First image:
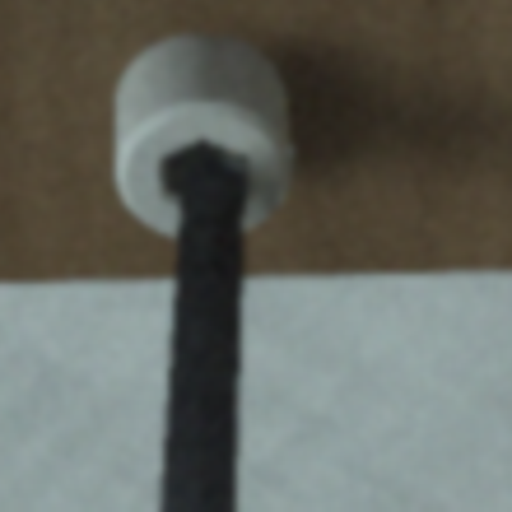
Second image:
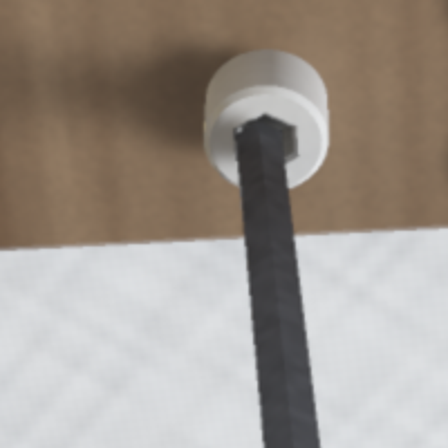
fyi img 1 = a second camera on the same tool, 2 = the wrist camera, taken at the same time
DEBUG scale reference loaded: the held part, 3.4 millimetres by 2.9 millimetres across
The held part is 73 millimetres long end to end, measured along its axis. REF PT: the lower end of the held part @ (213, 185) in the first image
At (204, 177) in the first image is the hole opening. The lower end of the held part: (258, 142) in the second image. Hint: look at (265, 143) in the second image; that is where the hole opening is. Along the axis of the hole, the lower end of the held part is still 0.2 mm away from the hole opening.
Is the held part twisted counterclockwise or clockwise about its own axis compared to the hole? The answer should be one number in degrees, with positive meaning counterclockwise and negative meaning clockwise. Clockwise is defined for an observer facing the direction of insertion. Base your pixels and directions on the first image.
-1.8

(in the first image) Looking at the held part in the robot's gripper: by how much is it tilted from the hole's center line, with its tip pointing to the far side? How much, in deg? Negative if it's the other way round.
0.5
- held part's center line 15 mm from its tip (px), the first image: (201, 452)
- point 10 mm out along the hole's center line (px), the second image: (264, 230)
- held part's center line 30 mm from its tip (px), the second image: (290, 440)
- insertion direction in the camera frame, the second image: [0.06, -0.59, 0.81]
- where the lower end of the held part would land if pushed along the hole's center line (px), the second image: (258, 140)
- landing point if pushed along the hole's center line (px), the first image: (213, 181)

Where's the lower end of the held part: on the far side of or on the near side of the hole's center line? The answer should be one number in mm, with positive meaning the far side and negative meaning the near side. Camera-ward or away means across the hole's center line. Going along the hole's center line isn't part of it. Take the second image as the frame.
-0.2
